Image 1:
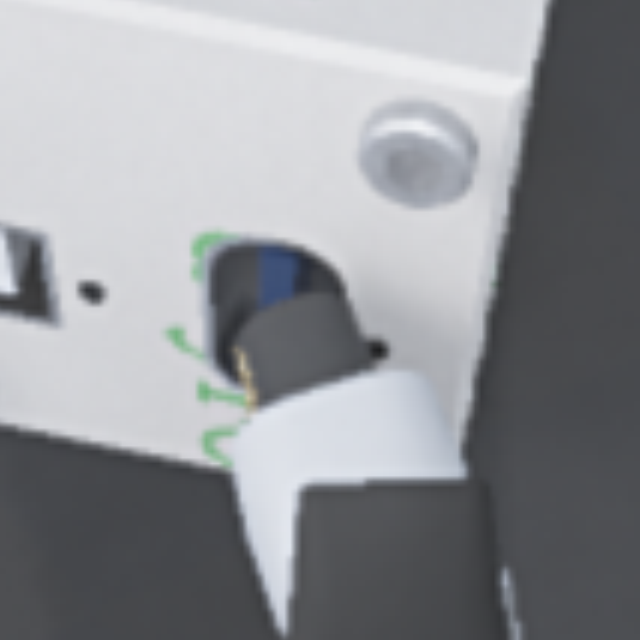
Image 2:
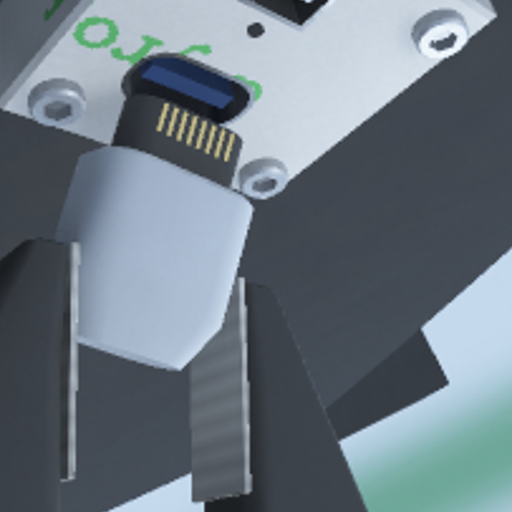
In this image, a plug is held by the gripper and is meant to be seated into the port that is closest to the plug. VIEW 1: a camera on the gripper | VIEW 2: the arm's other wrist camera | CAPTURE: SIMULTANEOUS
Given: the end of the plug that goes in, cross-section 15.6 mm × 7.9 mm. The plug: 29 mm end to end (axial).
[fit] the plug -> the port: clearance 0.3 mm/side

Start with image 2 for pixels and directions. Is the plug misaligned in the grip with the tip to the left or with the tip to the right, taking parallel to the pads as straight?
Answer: Right

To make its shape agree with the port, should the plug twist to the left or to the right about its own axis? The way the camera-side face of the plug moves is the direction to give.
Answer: Right

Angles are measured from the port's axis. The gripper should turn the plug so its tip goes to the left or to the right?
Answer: So the tip goes to the left.

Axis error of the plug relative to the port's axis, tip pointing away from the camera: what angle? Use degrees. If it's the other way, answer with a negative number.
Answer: -18

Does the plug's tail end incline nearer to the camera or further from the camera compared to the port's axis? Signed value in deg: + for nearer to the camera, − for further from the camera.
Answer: -18

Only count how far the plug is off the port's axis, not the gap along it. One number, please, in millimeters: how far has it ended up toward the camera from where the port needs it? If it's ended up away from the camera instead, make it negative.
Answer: -2.0 mm

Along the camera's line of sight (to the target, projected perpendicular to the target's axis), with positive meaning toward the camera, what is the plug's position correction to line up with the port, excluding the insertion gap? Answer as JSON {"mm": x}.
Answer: {"mm": 2.0}

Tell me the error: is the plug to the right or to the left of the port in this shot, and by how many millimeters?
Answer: To the left, 1.2 millimeters

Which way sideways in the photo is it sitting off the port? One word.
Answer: left
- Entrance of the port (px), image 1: (273, 326)
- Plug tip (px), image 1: (298, 358)
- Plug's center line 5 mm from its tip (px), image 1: (321, 423)
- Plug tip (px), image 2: (184, 120)
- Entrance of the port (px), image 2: (189, 92)
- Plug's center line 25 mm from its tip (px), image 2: (127, 318)
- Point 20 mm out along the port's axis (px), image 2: (214, 229)
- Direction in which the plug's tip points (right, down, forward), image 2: [0.27, -0.95, 0.14]
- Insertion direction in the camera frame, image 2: [-0.11, -0.87, 0.49]
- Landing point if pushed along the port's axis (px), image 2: (181, 104)
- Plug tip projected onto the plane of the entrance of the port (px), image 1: (306, 327)

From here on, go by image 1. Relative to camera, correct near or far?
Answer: Far

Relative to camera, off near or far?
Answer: Near
